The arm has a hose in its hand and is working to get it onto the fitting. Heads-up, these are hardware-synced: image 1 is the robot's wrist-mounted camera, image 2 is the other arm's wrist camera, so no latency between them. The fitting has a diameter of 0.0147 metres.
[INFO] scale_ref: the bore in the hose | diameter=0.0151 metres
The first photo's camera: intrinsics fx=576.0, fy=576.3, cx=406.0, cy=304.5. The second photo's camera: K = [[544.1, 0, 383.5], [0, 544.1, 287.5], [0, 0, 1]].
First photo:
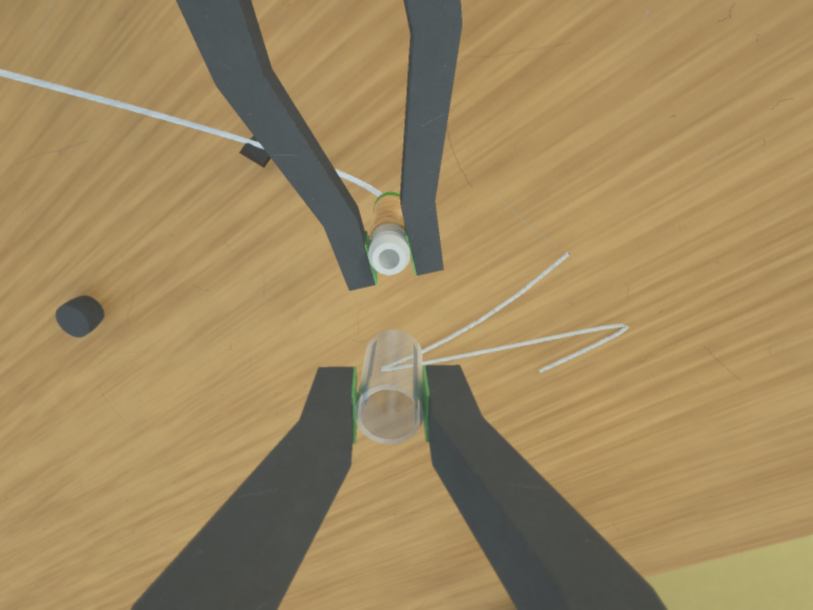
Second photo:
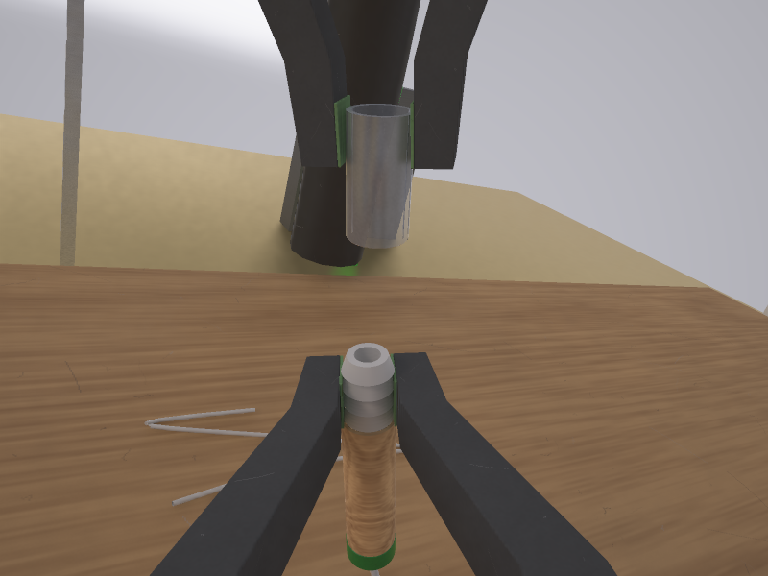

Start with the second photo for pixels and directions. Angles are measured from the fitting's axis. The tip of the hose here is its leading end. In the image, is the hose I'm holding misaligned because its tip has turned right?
No

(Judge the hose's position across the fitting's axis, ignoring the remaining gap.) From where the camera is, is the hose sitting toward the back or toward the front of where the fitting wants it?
back

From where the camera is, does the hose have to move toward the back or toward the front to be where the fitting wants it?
front

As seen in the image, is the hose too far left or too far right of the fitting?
Too far right

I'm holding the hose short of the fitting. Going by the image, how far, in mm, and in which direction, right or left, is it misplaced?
3.2 mm, right

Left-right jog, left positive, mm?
3.2 mm
